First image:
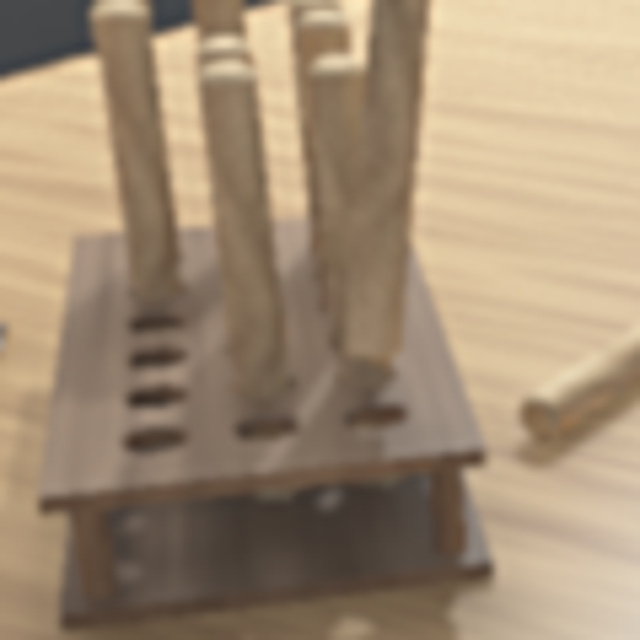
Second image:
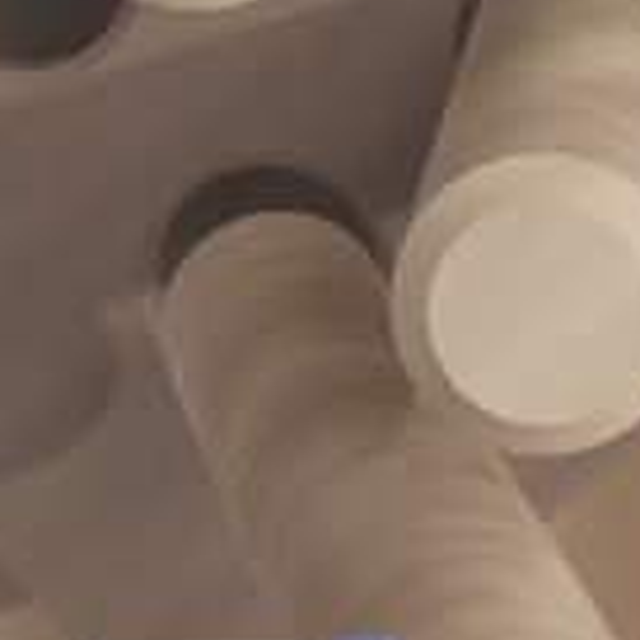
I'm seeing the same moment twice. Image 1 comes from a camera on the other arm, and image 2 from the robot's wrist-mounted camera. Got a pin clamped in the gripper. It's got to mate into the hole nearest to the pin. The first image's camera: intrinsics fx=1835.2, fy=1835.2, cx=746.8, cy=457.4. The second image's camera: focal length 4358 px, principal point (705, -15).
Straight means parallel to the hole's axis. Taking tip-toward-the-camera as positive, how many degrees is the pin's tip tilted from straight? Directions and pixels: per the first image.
9 degrees

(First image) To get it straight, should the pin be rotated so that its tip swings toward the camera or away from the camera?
Away from the camera

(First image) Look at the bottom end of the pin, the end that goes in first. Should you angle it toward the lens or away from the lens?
away

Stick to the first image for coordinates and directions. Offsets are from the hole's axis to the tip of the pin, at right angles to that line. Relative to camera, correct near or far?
Near

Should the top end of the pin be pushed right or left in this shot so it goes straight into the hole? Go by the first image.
Left.

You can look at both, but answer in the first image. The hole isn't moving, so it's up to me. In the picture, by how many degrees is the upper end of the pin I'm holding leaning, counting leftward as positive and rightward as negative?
-9°
